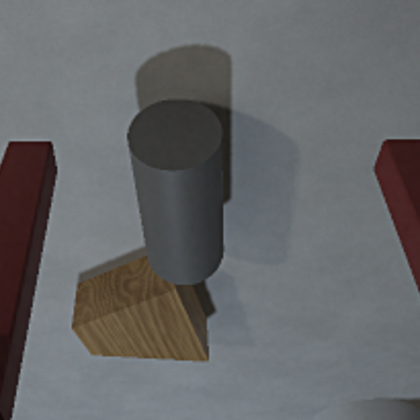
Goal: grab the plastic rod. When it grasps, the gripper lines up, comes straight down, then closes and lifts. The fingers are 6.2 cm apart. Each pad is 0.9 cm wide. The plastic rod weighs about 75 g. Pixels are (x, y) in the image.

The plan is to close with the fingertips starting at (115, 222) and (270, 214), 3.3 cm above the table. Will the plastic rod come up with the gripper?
No.
